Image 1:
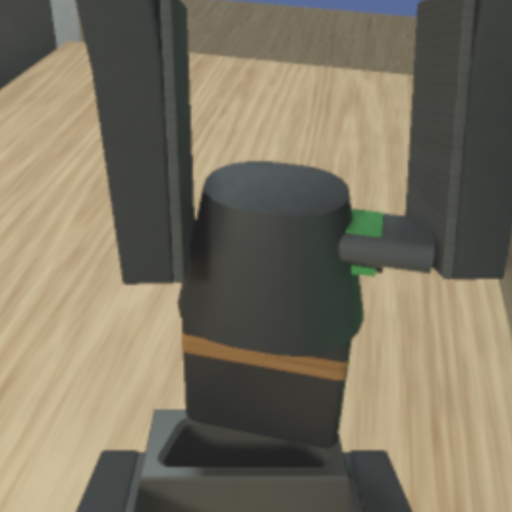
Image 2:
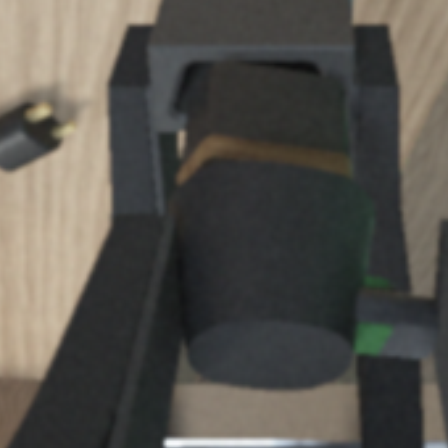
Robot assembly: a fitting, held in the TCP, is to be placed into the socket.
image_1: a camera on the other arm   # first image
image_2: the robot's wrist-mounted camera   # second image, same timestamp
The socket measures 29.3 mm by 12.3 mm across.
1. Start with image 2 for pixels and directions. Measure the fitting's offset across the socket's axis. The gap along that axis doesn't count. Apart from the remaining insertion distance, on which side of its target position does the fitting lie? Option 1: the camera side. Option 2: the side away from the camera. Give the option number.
1
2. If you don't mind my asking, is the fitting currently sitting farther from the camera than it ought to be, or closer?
closer
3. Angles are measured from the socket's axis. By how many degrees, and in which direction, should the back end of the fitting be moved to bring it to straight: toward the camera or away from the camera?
9°, toward the camera
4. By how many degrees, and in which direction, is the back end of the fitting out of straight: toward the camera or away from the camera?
9°, away from the camera
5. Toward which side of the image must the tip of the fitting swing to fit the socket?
Right
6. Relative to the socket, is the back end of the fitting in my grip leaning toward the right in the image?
Yes
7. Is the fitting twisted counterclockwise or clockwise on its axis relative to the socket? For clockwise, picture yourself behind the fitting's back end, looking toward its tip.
Clockwise
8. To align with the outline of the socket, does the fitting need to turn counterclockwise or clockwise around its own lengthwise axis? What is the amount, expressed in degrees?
Counterclockwise, 14°
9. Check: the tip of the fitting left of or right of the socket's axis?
Right
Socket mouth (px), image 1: [244, 440]
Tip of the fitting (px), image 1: [264, 413]
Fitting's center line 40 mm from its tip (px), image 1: [274, 228]
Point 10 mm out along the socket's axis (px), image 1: [244, 396]
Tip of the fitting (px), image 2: [273, 90]
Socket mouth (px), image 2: [252, 91]
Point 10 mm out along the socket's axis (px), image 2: [249, 128]
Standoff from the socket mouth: 3.7 mm
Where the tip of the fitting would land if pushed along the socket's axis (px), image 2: [273, 77]
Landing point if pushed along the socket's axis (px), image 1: [264, 429]
